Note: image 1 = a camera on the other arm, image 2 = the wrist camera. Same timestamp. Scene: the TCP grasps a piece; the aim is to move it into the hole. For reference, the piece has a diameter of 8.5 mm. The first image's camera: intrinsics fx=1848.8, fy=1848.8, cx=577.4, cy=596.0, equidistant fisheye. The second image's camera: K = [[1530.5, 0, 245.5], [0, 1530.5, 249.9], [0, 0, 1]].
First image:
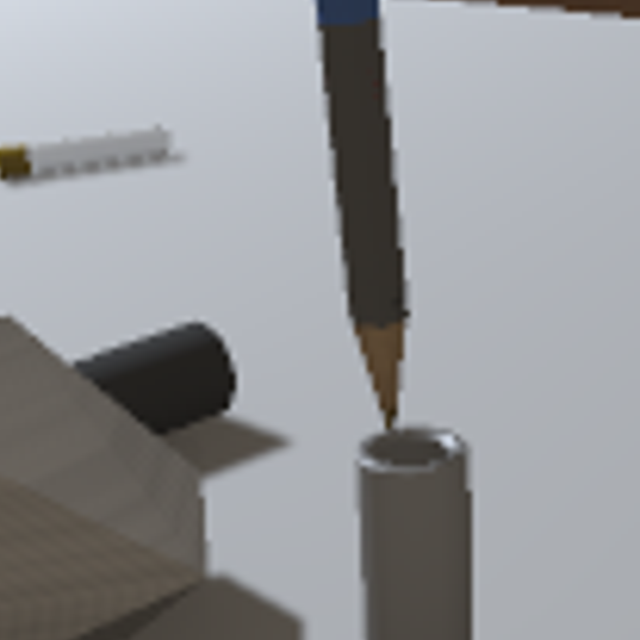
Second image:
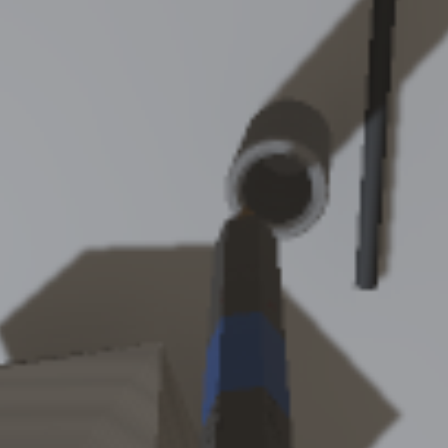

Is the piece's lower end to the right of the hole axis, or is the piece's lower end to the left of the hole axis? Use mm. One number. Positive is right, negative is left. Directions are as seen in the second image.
-4.4

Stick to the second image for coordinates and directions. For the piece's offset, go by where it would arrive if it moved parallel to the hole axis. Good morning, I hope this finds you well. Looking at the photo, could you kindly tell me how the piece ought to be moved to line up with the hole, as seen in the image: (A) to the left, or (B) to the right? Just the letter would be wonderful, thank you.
B

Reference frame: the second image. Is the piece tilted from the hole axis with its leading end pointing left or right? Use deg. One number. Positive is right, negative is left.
-4

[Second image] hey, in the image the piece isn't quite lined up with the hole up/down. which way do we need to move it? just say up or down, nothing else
up

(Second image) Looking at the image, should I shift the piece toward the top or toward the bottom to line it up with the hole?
Shift it toward the top of the image.

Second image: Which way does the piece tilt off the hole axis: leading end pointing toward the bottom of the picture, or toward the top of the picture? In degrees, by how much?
Up, 4°

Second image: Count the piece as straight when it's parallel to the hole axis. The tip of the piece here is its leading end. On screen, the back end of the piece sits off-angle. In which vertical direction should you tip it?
Up

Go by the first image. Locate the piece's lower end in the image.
(391, 433)

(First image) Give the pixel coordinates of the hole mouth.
(412, 447)

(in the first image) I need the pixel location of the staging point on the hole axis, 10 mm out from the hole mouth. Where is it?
(411, 376)

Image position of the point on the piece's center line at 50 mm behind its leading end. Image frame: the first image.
(353, 69)

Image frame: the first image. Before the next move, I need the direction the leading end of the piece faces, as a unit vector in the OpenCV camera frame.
[0.05, 0.85, 0.53]

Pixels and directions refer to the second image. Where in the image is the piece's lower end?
(245, 210)

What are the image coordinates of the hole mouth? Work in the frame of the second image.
(277, 190)

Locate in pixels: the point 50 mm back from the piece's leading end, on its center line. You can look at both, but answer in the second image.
(245, 325)

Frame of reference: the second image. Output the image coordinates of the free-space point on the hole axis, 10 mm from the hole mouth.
(274, 203)

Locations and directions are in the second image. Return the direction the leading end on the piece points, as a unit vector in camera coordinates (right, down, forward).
[0.00, -0.28, 0.96]

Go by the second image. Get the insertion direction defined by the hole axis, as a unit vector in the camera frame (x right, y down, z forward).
[0.06, -0.22, 0.97]

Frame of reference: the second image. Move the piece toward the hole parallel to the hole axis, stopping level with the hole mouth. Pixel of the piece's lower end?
(246, 209)

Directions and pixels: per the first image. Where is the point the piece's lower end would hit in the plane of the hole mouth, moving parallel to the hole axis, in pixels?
(391, 434)

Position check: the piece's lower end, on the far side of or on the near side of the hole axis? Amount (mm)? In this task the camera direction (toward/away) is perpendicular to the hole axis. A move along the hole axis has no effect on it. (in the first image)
Far side, 4.5 mm
